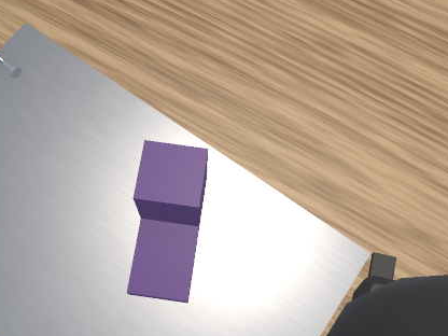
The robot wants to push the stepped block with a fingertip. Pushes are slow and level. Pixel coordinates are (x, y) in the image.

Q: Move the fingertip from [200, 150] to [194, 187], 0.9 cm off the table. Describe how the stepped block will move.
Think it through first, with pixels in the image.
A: In the image, it goes mostly down.
The center of mass is at [171, 201]. Projected to the push's height, it's at [172, 208].
The push's line passes right of the center of mass.
Pushing down, right of the center of mass, turns it clockwise.
Answer: It slides, and turns clockwise by about 5° (seen from above).
